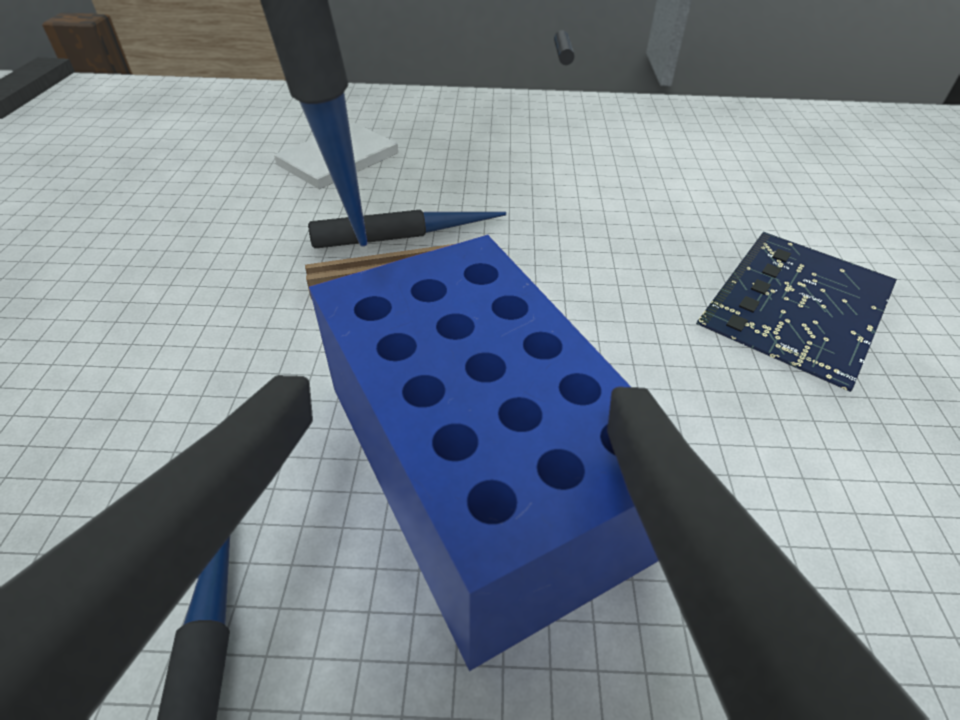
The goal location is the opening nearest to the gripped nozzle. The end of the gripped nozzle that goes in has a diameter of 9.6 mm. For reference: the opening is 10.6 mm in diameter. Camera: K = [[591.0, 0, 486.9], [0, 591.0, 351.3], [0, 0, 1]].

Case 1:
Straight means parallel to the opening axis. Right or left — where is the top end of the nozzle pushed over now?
It is pushed over to the left.
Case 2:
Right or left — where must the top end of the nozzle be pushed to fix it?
It must be pushed to the right.
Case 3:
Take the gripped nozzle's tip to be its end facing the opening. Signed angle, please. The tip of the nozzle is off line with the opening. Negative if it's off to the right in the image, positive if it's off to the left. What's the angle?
-6°
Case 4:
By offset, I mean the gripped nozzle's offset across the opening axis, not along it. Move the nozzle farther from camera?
Yes
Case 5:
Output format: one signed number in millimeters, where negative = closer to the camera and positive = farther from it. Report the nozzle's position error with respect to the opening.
-1.0
